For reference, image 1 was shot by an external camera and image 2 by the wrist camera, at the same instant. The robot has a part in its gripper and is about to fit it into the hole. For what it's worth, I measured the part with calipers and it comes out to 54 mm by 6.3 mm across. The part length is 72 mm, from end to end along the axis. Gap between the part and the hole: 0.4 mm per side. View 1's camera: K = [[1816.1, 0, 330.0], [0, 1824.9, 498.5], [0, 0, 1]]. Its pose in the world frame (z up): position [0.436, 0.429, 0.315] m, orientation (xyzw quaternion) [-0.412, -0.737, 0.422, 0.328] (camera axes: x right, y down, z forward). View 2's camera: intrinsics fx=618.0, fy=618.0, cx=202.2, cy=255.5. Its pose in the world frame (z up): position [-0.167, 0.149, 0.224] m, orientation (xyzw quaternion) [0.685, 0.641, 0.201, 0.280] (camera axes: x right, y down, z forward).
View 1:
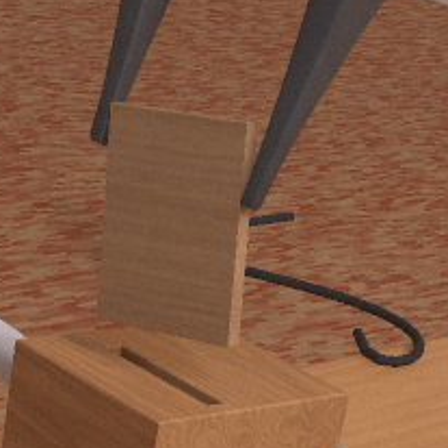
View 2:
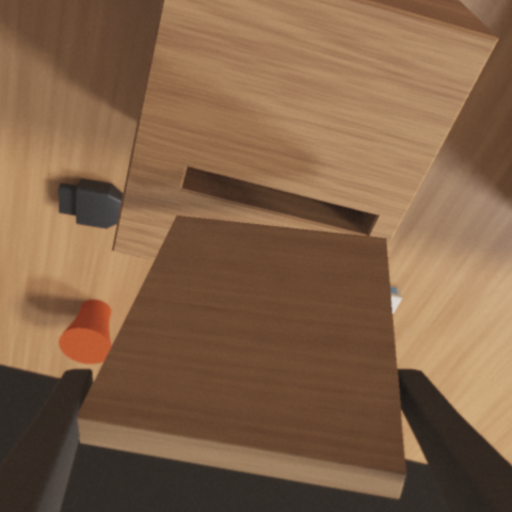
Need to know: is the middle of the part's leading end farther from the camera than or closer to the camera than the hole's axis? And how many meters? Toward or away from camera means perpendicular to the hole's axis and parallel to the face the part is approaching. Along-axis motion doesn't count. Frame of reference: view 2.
0.001 m farther
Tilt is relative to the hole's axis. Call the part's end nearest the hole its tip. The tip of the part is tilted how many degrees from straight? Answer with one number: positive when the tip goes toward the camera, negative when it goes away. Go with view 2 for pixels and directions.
-4°
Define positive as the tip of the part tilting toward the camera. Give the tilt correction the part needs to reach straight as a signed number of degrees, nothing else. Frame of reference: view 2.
4
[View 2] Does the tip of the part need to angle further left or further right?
Further left
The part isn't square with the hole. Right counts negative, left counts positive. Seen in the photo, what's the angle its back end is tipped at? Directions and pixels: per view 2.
7°
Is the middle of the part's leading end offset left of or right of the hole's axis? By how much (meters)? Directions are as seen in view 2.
0.001 m left
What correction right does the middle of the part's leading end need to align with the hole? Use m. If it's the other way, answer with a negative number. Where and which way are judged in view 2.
0.001
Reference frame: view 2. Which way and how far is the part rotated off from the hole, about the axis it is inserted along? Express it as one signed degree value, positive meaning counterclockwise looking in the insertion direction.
+14°
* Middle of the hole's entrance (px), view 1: [163, 373]
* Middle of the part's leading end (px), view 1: [166, 331]
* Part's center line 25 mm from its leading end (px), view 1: [172, 257]
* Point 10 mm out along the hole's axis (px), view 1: [168, 346]
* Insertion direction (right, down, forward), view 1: [-0.19, 0.91, 0.38]
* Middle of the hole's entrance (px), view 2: [279, 202]
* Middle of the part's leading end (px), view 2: [277, 236]
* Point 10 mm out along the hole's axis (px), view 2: [280, 222]
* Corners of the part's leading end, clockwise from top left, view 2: [176, 214], [386, 237], [382, 258], [177, 235]
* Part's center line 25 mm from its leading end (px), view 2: [266, 291]
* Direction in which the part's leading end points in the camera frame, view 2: [0.20, -0.53, 0.82]
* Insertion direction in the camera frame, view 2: [0.07, -0.59, 0.81]
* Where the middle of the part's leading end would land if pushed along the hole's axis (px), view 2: [276, 206]
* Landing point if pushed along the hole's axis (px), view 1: [159, 373]
